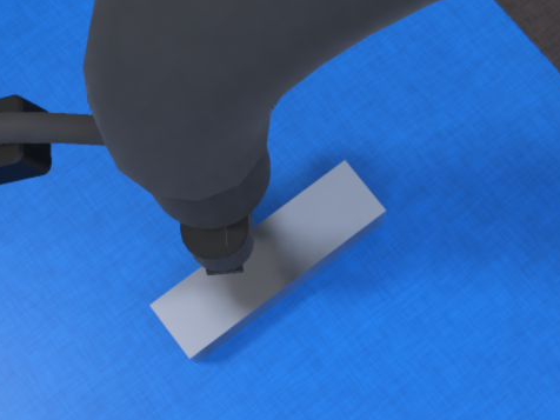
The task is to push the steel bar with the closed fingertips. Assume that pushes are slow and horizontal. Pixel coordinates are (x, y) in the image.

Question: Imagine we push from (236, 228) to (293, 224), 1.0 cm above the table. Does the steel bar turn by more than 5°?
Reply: Yes
